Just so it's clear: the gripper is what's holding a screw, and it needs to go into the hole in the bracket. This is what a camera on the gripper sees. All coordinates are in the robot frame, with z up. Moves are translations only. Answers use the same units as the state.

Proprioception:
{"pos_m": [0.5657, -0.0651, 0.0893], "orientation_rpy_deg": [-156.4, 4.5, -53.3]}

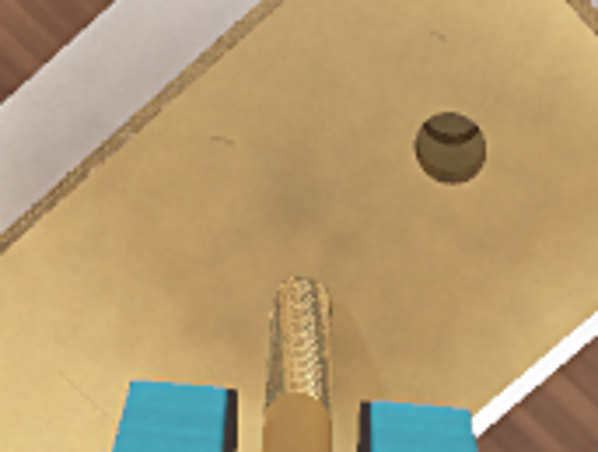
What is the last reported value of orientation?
[-156.4, 4.5, -53.3]
